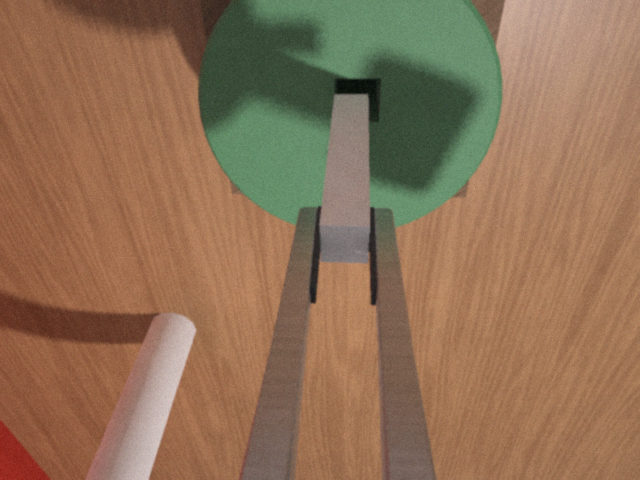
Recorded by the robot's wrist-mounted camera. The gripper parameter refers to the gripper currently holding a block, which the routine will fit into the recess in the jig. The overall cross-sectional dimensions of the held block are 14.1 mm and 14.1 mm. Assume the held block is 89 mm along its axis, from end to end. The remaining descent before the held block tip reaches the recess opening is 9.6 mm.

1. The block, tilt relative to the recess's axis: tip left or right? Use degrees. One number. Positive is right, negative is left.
0.4
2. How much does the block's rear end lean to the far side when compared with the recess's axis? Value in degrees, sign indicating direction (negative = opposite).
0.3
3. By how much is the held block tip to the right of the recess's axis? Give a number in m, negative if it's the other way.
-0.0026
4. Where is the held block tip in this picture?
[351, 110]
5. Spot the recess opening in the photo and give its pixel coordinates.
[357, 100]
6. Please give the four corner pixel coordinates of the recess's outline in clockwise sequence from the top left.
[334, 78], [381, 78], [378, 121], [334, 121]
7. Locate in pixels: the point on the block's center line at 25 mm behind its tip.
[349, 138]
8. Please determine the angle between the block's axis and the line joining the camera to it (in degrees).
24.9
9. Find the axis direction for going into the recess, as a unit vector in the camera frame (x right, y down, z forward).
[0.06, -0.64, 0.77]
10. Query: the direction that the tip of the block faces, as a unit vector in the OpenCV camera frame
[0.07, -0.64, 0.77]
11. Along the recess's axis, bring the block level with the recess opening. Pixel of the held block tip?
[351, 100]
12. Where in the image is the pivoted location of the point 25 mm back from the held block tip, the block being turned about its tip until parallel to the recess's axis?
[350, 137]
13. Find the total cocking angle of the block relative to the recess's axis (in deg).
0.5
